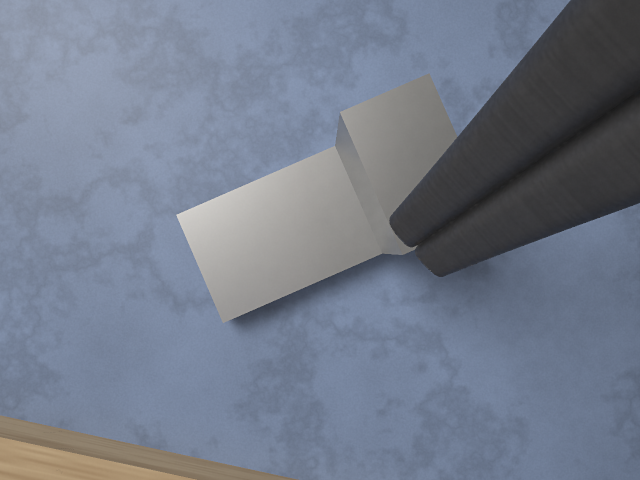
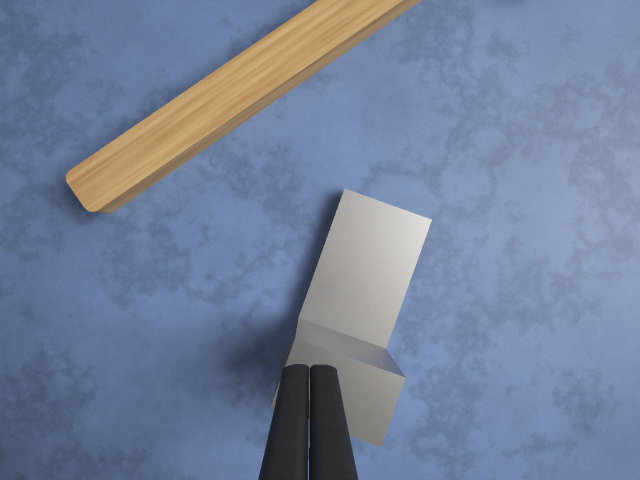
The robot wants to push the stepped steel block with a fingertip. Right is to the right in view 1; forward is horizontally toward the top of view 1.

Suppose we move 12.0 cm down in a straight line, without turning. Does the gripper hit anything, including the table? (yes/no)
yes
